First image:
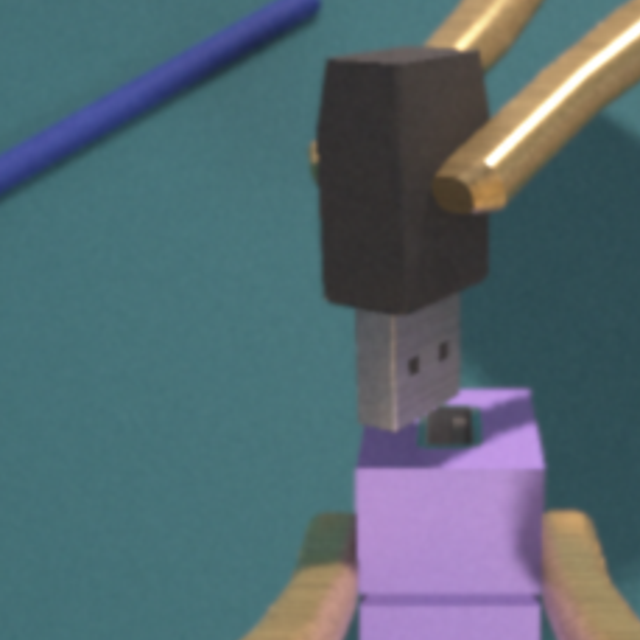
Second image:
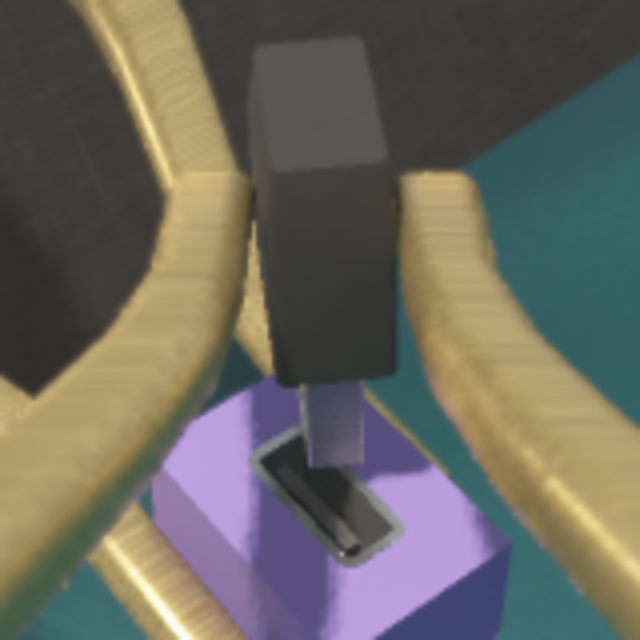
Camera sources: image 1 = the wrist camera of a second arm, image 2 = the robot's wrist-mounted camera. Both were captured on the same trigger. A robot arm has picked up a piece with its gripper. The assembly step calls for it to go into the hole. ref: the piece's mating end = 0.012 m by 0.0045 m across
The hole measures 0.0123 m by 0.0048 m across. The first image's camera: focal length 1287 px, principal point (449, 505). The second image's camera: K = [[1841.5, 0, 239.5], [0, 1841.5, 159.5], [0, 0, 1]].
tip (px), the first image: (410, 410)
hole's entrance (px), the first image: (449, 426)
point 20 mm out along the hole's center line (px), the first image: (449, 231)
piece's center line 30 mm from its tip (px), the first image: (405, 94)
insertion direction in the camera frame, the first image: [0.00, 0.93, 0.38]
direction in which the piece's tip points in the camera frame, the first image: [0.00, 0.91, 0.42]
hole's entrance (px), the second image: (325, 494)
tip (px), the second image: (328, 410)
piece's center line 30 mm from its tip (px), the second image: (319, 137)
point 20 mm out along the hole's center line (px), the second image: (326, 333)
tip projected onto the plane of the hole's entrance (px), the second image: (327, 434)
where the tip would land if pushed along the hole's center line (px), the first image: (410, 441)

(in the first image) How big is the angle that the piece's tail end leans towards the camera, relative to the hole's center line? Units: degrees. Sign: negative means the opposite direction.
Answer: 2

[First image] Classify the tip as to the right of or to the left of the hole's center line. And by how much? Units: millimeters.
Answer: left, 4.0 mm

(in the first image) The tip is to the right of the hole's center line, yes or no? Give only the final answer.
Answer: no

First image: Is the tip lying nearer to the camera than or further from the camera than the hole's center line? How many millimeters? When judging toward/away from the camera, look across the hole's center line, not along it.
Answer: nearer, 4.6 mm

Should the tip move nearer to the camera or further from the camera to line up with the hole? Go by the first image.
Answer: further

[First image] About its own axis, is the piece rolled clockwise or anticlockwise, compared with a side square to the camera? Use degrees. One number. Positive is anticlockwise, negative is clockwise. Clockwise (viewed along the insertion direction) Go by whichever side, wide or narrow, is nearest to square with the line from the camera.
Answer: -33

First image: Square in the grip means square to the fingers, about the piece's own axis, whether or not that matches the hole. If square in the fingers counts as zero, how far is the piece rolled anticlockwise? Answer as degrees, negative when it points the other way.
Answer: 7

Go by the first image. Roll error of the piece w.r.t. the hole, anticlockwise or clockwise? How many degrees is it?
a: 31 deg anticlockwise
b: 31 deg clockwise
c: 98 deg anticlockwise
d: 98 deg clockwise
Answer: b
